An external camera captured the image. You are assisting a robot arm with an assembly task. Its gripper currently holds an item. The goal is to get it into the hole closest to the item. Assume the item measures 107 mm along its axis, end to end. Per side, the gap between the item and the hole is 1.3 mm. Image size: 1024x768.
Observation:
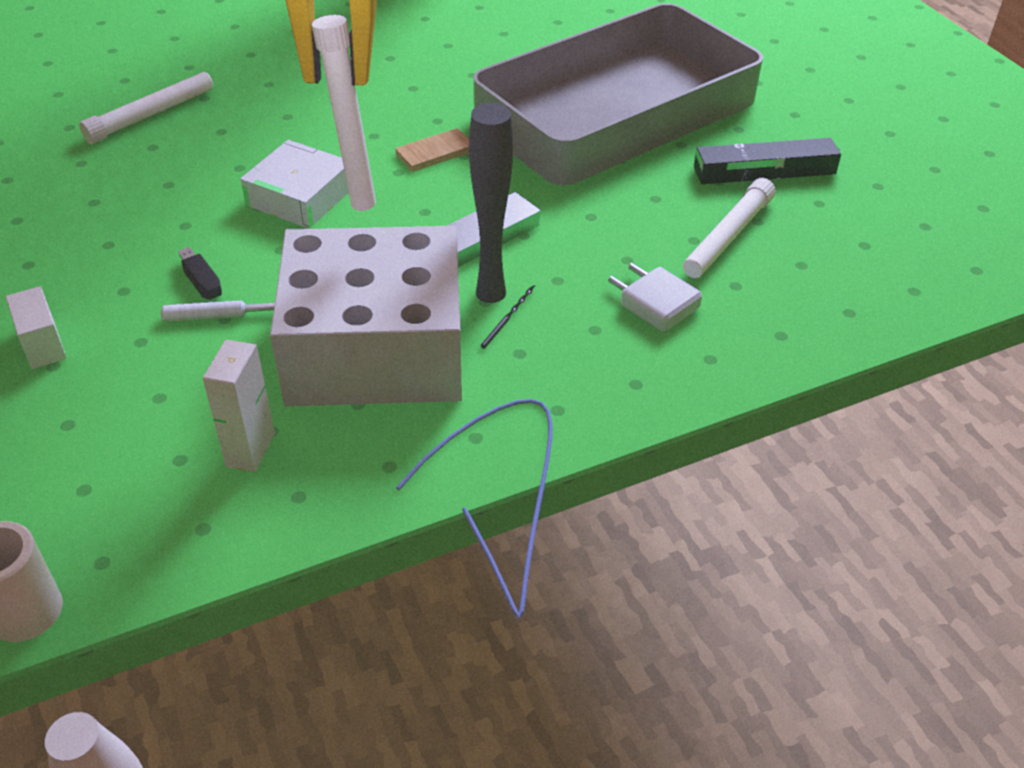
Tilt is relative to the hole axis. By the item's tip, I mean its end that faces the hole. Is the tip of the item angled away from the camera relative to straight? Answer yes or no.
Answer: no
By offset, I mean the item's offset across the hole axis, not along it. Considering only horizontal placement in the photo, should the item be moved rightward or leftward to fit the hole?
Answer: It should be moved leftward.
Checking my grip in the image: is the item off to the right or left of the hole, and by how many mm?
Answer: Right, 3.2 mm
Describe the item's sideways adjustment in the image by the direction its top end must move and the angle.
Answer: Right, 4°
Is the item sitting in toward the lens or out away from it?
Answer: in
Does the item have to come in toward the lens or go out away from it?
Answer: out
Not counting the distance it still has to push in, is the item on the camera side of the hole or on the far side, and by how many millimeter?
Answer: On the camera side, 2.5 mm.
